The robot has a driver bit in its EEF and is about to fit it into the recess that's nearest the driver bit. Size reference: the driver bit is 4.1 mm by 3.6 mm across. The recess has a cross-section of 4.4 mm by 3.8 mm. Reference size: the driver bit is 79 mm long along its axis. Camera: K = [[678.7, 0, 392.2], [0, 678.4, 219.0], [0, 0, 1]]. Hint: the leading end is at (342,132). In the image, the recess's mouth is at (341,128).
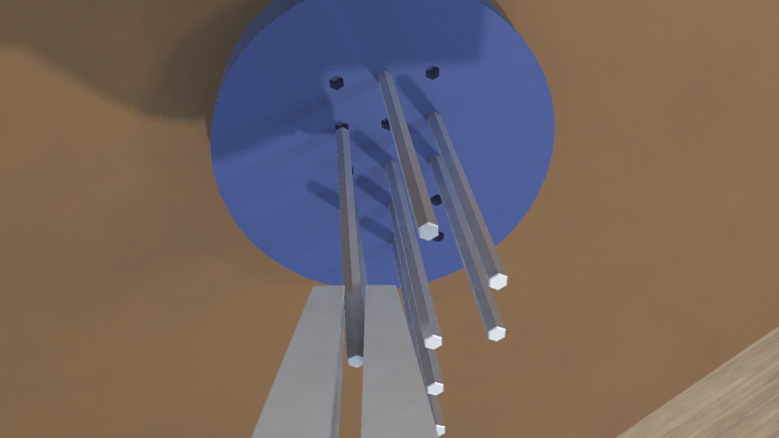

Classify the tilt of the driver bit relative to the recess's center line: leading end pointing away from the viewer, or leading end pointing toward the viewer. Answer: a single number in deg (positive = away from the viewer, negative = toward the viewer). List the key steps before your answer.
If it were straight, the driver bit would be seen about 26° from end-on
It's seen about 33° from end-on
Its tail end leans 33 - 26 = 7° away from the viewer, so its leading end points toward the viewer
So: -7
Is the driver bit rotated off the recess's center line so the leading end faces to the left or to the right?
right
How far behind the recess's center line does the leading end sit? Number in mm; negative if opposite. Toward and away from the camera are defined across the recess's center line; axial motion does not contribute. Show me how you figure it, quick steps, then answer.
Leading end at (342,132), recess at (341,128)
Gap along the axis ≈ 2.6 mm
Pushed straight in, it lands at (341,128)
Its miss has a component of 0.1 px away from the viewer
Scale that way ≈ 3.25 px/mm
Offset = 0.1 / 3.25 = 0.0 mm
So: 0.0
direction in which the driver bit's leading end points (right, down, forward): [-0.09, -0.64, 0.76]
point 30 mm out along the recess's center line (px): (348,182)
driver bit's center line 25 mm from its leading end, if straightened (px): (347,177)
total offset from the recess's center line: 0.0 mm
